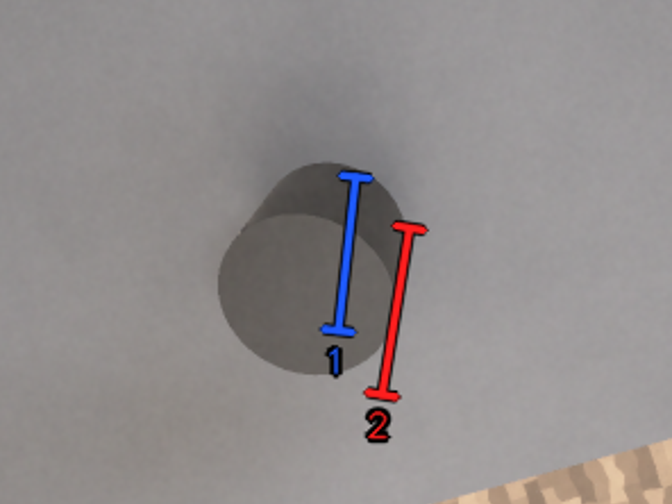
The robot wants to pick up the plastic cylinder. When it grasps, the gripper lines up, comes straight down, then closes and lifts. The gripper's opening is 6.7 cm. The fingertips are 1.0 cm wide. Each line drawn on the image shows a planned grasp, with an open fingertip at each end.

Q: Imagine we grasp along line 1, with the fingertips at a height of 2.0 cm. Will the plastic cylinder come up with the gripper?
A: Yes.
